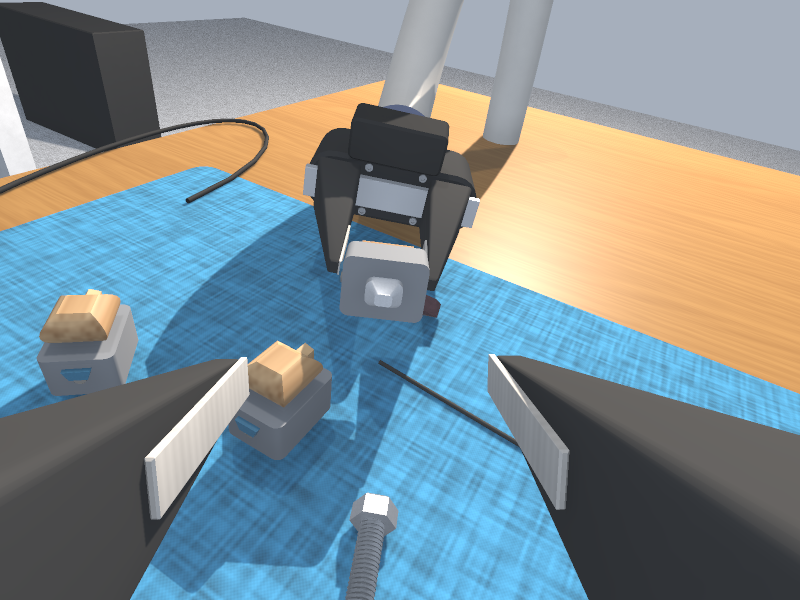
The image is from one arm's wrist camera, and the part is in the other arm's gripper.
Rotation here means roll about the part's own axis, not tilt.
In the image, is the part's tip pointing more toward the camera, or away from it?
Toward
